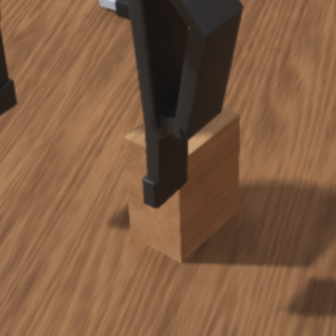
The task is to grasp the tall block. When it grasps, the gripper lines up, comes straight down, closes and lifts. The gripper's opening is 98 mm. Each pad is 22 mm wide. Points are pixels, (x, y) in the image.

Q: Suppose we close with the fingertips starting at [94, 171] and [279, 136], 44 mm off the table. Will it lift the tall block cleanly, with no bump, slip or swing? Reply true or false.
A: true
